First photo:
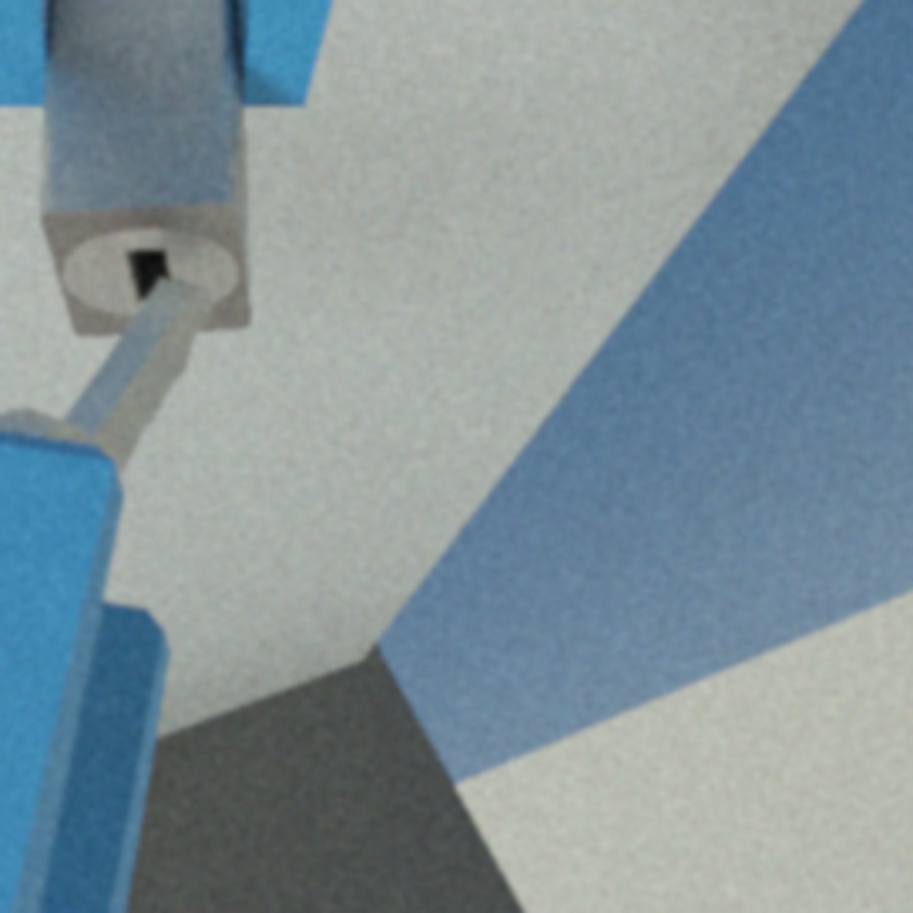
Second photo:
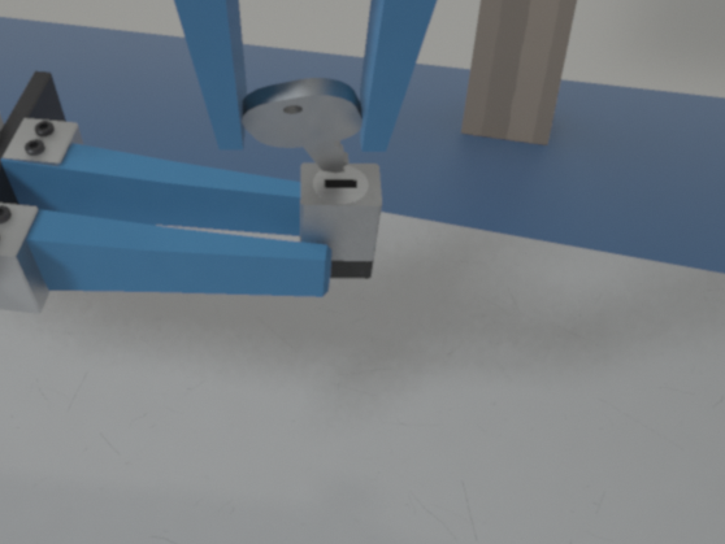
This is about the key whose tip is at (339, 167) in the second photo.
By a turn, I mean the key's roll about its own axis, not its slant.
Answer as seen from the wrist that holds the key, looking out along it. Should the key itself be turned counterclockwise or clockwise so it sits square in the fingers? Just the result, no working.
clockwise

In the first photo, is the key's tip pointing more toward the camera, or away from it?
away

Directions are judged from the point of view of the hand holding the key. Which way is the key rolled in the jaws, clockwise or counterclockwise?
counterclockwise

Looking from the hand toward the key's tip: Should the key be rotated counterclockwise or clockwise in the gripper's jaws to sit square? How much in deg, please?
clockwise, 4°

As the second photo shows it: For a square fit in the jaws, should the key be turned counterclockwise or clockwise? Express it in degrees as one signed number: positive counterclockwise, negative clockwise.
-4
